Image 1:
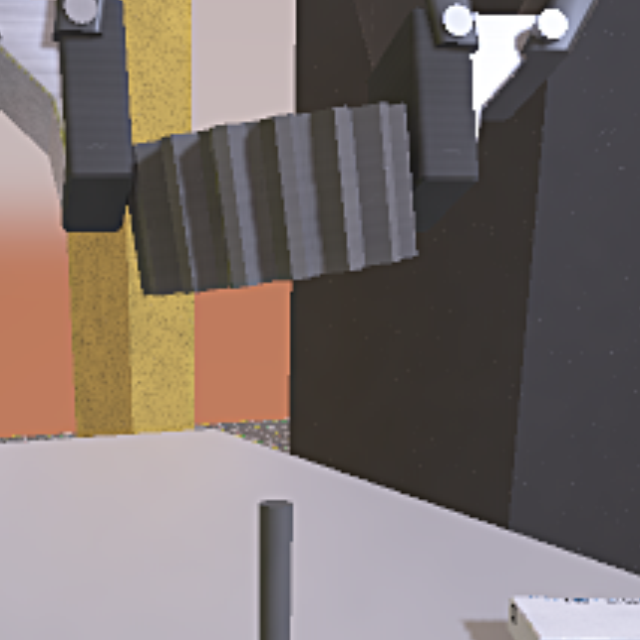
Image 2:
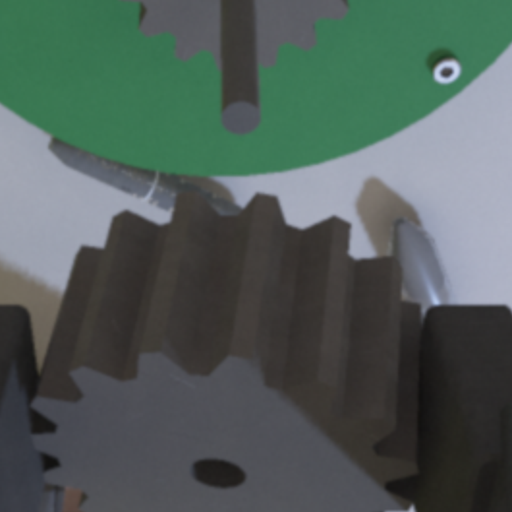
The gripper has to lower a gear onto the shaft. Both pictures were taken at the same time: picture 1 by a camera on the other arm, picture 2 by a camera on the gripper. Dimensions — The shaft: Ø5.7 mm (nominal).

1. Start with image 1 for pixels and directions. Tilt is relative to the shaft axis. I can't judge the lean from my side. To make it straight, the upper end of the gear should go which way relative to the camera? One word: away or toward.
away
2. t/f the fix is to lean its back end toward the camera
false
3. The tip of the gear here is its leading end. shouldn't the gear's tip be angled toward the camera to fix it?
yes
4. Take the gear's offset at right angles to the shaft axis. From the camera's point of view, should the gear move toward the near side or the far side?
Toward the far side.
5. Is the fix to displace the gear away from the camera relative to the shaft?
Yes
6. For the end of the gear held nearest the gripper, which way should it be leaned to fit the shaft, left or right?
right
